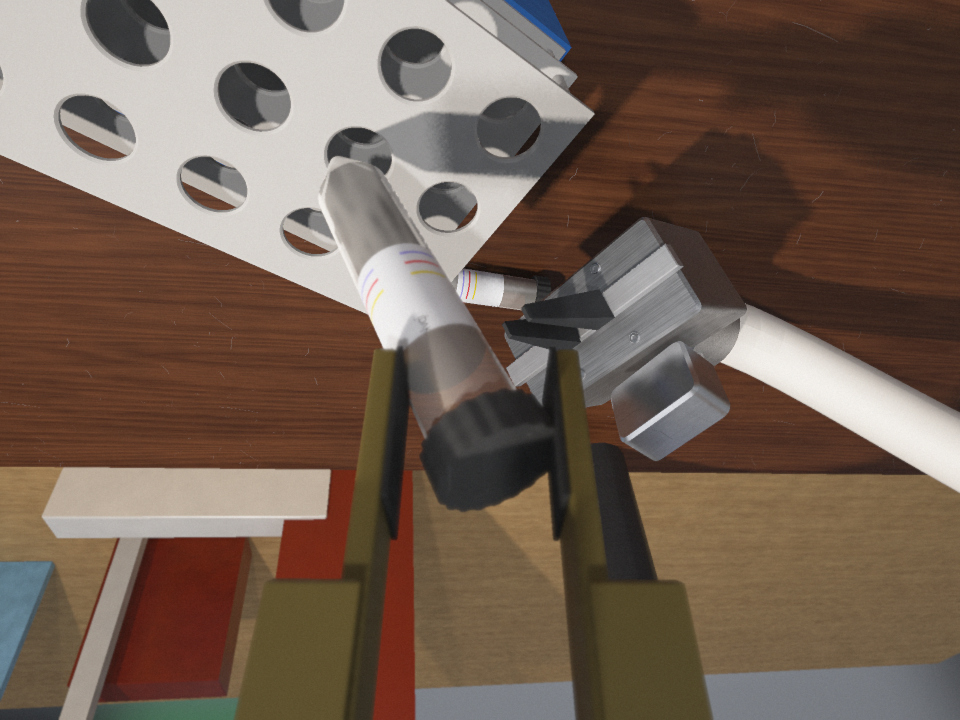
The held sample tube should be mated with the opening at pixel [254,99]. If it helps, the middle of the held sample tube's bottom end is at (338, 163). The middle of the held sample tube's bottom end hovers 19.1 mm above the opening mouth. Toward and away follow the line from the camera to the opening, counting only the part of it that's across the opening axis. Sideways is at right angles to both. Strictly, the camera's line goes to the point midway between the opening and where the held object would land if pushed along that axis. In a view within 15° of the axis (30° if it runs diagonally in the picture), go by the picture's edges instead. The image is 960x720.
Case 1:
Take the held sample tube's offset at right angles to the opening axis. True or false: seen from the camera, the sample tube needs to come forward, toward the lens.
True

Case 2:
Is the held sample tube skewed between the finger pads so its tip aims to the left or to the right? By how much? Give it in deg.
23.5 deg left

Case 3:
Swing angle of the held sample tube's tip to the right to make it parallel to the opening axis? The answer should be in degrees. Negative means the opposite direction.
17.3

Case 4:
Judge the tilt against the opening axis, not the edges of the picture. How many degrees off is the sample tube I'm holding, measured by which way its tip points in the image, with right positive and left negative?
-17.3°

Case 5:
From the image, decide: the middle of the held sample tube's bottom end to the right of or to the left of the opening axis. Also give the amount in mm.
30 mm right

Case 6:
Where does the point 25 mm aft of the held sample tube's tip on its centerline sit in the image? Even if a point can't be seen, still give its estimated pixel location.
(359, 203)

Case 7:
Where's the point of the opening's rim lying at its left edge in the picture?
(217, 86)

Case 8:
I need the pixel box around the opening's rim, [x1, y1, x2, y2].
[216, 63, 290, 133]

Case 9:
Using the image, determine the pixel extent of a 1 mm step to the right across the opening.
3.3

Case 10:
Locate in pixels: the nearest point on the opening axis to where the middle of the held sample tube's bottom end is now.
(244, 127)

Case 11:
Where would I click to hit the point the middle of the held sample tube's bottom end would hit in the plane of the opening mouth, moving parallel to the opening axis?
(342, 135)
